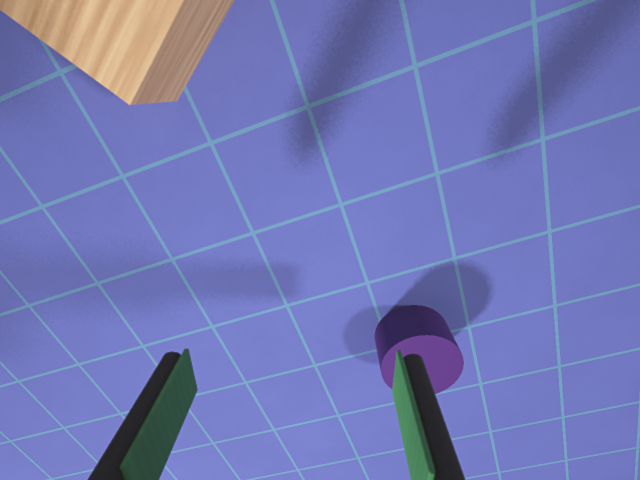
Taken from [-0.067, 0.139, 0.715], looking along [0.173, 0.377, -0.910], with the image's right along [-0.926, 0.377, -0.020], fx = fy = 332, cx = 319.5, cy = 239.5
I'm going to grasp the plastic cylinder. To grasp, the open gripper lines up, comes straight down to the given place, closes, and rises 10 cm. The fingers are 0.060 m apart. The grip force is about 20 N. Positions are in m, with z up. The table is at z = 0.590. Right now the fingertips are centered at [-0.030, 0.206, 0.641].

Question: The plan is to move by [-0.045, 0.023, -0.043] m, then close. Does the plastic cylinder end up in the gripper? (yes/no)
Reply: no
